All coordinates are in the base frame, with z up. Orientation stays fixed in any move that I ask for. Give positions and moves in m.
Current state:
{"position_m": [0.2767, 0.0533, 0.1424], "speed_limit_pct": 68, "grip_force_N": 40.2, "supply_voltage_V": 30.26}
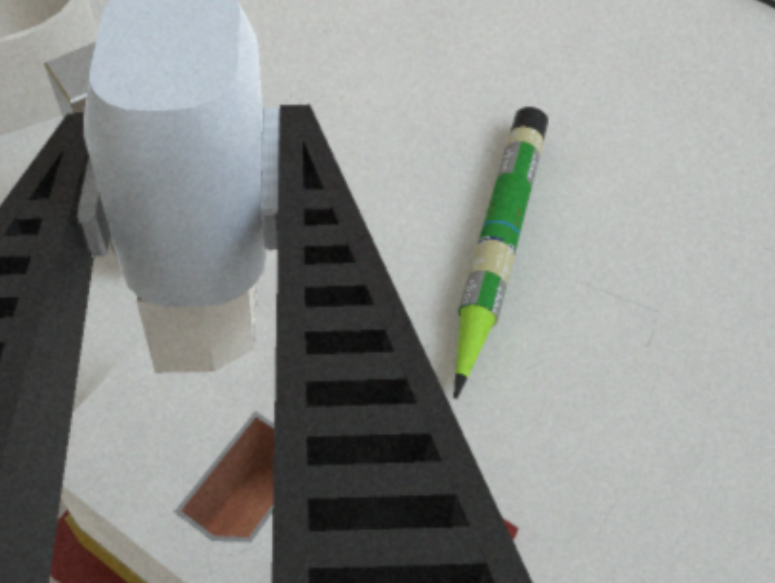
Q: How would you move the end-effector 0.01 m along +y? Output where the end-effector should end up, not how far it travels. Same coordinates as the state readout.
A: [0.2767, 0.0633, 0.1424]
